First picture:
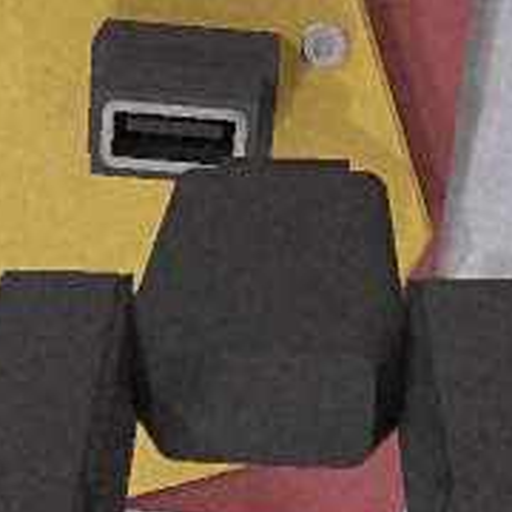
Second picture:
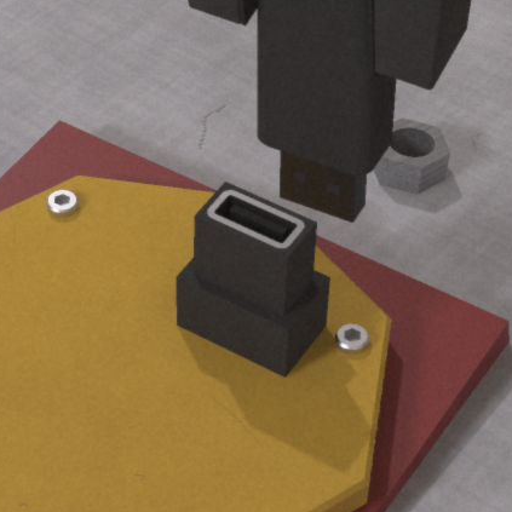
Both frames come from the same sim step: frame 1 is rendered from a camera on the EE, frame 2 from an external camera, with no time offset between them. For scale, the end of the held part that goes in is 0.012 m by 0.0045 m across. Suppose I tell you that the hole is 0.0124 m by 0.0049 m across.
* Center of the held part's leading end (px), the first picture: (284, 179)
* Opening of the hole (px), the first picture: (173, 138)
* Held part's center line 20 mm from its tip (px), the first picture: (276, 258)
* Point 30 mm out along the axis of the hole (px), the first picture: (144, 247)
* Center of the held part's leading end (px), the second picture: (322, 201)
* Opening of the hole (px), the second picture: (255, 219)
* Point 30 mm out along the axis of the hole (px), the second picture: (261, 69)
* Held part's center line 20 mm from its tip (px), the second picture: (325, 97)
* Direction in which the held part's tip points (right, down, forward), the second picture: [0.02, 0.71, 0.71]
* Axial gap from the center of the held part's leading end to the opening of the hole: 9.8 mm
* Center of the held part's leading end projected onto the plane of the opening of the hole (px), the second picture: (318, 248)
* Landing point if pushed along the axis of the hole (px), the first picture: (284, 149)
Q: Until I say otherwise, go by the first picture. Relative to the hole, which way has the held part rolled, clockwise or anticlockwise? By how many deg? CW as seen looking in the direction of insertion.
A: 4° anticlockwise
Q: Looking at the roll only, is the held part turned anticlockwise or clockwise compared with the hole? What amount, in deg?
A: 4° anticlockwise
